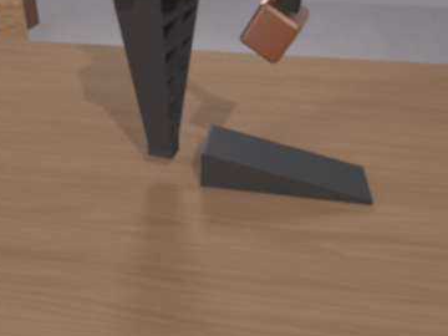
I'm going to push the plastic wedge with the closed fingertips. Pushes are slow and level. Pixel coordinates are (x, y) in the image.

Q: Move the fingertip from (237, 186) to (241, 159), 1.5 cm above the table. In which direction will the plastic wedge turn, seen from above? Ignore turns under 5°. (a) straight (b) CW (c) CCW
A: b
